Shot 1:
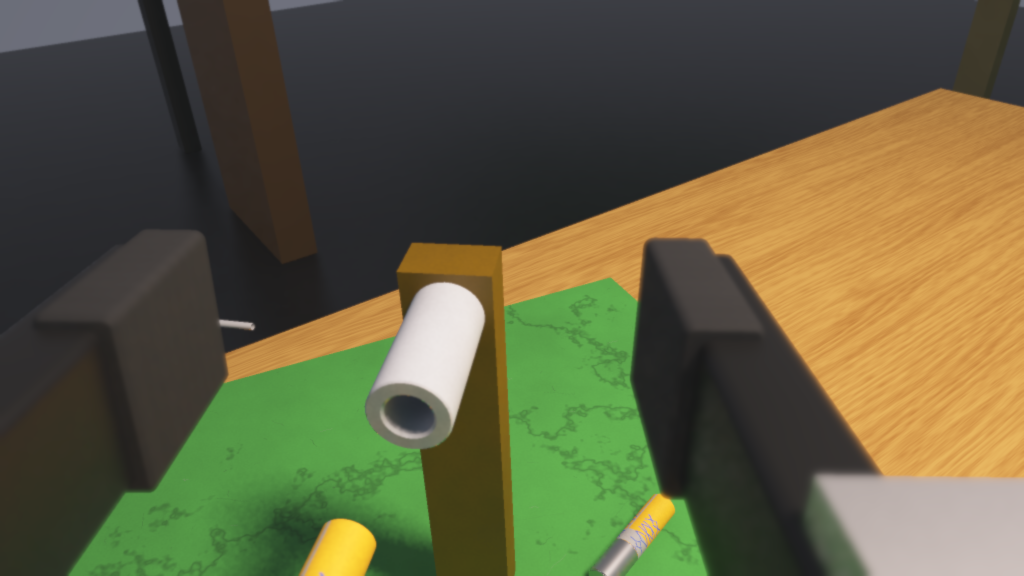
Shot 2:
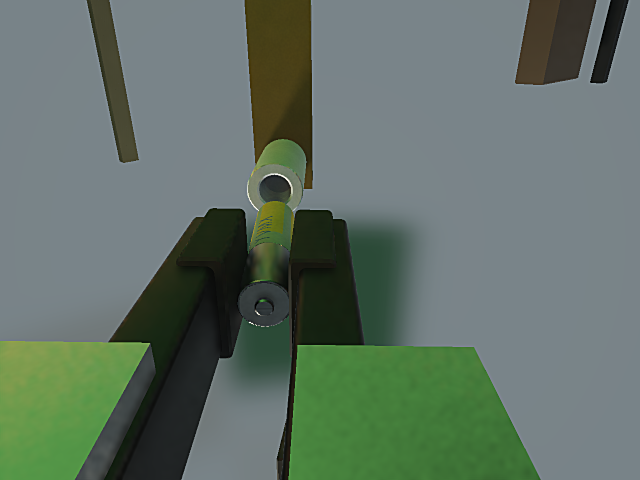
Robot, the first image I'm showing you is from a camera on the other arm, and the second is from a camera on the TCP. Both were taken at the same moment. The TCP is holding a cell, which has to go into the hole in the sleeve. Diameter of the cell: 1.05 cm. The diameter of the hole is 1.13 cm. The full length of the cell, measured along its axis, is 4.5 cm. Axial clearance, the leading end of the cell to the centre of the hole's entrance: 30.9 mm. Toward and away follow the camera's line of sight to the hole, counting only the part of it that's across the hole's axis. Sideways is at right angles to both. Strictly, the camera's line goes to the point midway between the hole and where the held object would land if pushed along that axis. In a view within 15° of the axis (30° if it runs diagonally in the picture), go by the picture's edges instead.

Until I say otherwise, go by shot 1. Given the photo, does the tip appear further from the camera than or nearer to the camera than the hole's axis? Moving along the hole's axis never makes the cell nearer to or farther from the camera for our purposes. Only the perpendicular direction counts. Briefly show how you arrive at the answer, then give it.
Shot 1: tip at [349, 537], hole at [408, 417]
Shot 2: tip at [275, 218], hole at [275, 190]
Let g be the gap along the axis, d the offset away from shot 1's camera, and s the offset to the right in shot 1
s ≈ -2.2 mm
In shot 1 it looks 24.0 mm out along the axis: 0.71 g + 0.71 d + 0.01 s = 24.0
In shot 2 it looks 7.3 mm out along the axis: 0.33 g - 0.94 d - 0.06 s = 7.3
Solving: g = 30.7 mm, d = 3.1 mm
So: Further

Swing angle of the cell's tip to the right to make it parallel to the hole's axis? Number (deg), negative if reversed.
-2

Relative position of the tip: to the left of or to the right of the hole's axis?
Left

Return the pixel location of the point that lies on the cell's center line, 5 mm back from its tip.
[339, 559]

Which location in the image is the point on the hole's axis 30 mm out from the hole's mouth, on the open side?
[366, 526]

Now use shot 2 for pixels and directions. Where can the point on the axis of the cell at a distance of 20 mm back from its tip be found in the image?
[271, 249]

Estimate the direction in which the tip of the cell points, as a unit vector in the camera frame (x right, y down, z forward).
[-0.05, -0.42, 0.91]

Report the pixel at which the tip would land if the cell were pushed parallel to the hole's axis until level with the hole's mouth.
[283, 185]

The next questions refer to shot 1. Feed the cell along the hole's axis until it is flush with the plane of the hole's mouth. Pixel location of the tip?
[395, 423]

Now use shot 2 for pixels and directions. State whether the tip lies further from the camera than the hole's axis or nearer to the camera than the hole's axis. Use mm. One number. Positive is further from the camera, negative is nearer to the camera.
-3.0

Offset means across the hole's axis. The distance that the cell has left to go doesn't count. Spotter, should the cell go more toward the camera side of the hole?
No
